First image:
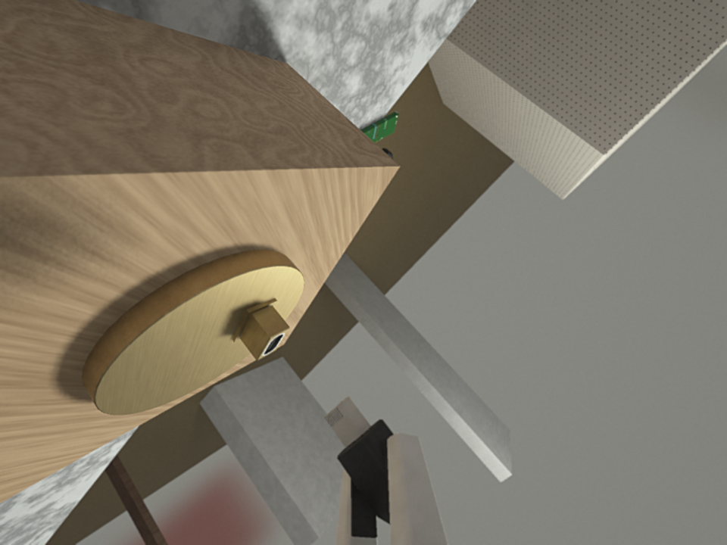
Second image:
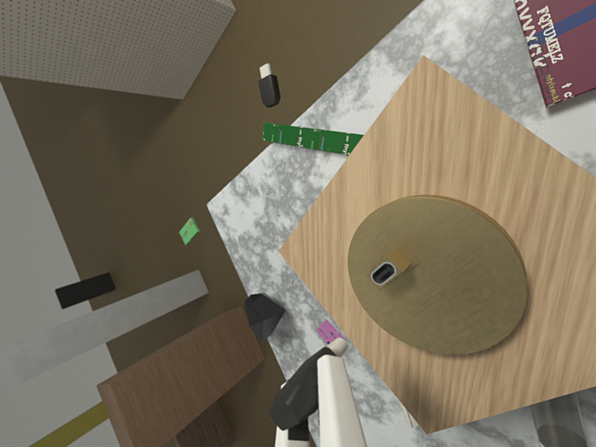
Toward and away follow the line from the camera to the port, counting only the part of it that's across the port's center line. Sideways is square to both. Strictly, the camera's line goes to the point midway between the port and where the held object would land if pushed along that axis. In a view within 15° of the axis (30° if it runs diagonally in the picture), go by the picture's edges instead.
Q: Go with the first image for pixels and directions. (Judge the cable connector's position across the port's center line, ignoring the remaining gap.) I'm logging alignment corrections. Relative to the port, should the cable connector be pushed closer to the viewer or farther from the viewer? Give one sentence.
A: It should be pushed farther from the viewer.

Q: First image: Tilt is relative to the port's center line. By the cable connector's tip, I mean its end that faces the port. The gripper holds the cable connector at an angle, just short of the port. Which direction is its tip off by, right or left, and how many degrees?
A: Right, 3 degrees

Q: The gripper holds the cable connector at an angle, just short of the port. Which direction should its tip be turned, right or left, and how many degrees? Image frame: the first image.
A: Left, 3 degrees
